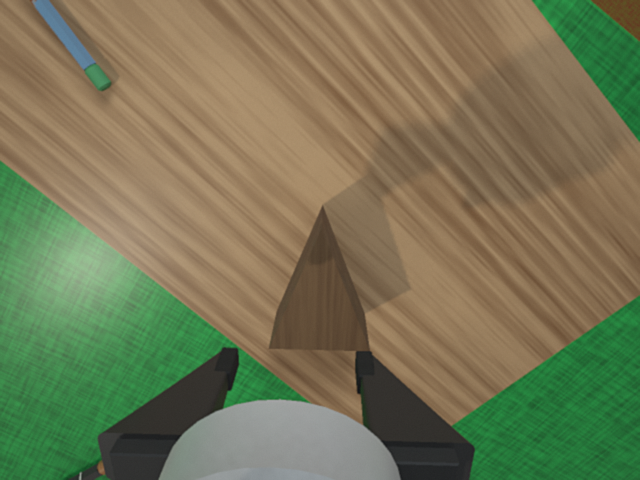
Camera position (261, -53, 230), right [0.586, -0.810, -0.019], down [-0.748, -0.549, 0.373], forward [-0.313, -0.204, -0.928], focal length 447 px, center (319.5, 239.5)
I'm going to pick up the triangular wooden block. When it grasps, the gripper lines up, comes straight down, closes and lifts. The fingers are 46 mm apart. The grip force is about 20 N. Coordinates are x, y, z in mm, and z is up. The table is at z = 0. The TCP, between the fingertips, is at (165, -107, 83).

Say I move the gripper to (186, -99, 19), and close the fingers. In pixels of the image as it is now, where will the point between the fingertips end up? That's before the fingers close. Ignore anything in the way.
(315, 245)

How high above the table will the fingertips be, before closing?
19 mm

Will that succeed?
Yes

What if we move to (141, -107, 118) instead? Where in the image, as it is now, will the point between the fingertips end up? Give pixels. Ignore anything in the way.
(249, 468)

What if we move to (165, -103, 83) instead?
(288, 352)

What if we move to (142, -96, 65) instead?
(249, 354)

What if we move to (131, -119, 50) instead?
(282, 374)

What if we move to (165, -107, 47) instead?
(302, 309)

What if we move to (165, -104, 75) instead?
(292, 342)

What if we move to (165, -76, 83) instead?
(229, 316)

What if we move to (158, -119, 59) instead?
(313, 348)
